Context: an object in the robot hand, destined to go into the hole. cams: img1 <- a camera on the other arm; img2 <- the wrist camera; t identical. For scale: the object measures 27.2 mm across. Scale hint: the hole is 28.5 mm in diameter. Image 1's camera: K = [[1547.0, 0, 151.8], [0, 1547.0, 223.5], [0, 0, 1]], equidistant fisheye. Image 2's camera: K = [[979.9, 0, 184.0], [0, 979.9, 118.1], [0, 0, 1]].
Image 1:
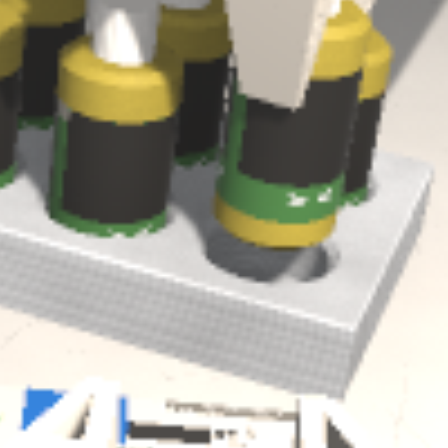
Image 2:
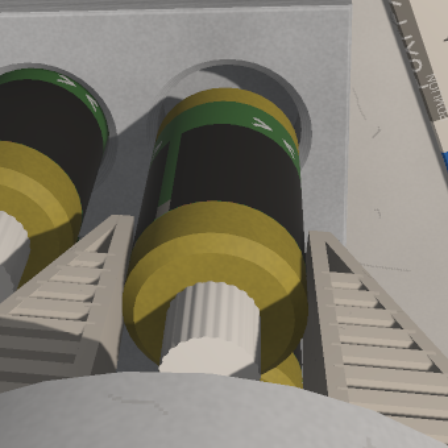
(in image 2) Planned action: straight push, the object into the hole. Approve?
Yes. It's lined up and straight, so slide it straight in.
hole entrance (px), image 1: (267, 245)
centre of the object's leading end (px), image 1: (272, 223)
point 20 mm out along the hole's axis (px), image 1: (280, 165)
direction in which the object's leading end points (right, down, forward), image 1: [-0.10, 0.87, 0.49]
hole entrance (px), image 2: (228, 135)
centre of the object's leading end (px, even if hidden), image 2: (226, 147)
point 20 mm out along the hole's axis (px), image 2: (224, 187)
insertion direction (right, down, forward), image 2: [0.07, -0.45, 0.89]
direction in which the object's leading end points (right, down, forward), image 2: [0.07, -0.45, 0.89]
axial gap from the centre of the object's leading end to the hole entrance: 0.56 cm
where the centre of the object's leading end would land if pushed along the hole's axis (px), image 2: (227, 134)
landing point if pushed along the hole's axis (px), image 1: (269, 245)
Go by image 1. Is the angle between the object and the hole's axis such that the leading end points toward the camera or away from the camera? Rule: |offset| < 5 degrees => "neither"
neither
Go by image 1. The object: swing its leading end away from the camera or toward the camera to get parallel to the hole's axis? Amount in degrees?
0.0 degrees
